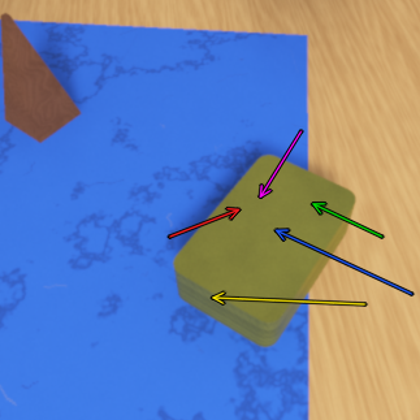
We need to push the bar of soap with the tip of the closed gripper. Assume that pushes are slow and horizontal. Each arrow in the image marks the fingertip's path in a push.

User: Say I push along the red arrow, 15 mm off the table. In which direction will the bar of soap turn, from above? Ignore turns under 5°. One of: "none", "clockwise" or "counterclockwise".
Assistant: clockwise
